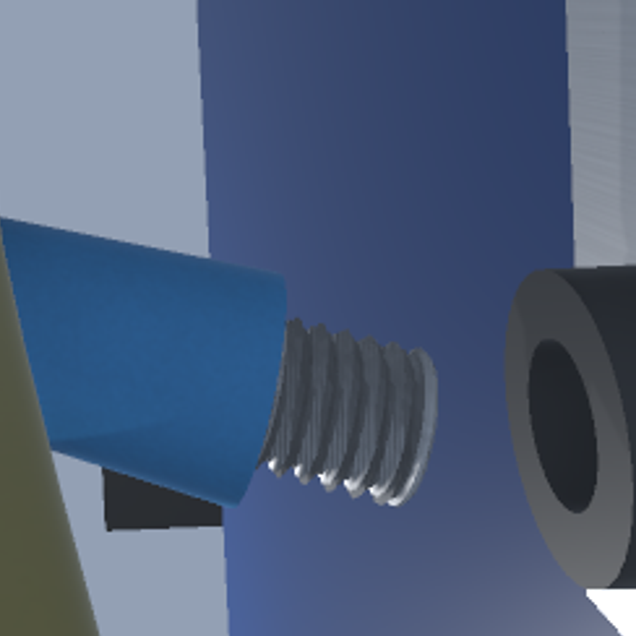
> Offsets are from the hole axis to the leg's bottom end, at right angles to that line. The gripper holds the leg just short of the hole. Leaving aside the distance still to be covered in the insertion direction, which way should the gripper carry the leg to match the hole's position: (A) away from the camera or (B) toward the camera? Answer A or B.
B
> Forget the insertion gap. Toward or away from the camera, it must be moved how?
Toward the camera
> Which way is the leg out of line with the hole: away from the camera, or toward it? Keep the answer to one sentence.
It is out of line away from the camera.
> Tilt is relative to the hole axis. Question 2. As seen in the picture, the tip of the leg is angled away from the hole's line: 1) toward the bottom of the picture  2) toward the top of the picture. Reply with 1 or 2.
1
